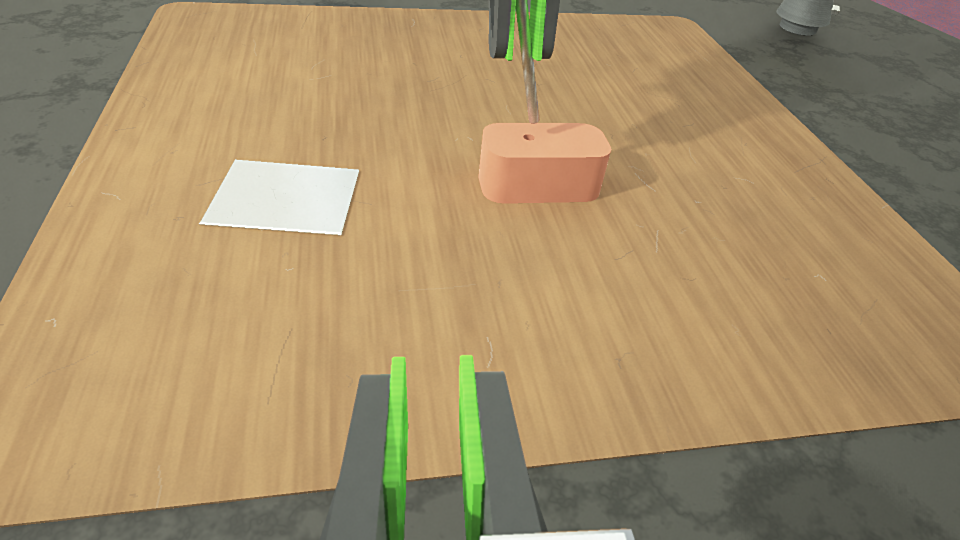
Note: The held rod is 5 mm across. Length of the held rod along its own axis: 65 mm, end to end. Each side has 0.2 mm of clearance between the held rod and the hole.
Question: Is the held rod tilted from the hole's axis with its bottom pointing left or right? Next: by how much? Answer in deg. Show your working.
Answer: Bottom at (534, 121)
50 mm back along its center line: (522, 11)
If it were straight, that would be at (552, 10)
The difference has a component of 29.7 px left
At about 2.47 px/mm, that's 29.7 / 2.47 = 12.0 mm
Its upper end leans asin(12.0 / 50) = 14° that way, so its bottom points right
=> 14° right
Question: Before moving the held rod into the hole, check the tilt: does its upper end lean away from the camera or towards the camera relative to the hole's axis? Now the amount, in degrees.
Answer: 2° towards
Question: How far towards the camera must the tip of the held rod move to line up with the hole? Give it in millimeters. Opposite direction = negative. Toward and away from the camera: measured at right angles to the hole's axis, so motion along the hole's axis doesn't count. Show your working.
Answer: Bottom at (534, 121), hole at (528, 137)
Gap along the axis ≈ 7.6 mm
Pushed straight in, it lands at (532, 136)
Its miss has a component of 1.2 px away from the camera
Scale that way ≈ 1.08 px/mm
Offset = 1.2 / 1.08 = 1.1 mm
=> 1.1
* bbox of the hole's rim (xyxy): [523, 134, 534, 140]
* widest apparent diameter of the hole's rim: 12 px
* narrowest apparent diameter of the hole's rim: 6 px
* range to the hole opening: 29.8 cm
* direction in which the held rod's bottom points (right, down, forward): [0.15, 0.72, 0.68]
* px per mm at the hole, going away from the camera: 1.1
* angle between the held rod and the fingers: 19°
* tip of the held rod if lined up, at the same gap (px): (531, 122)
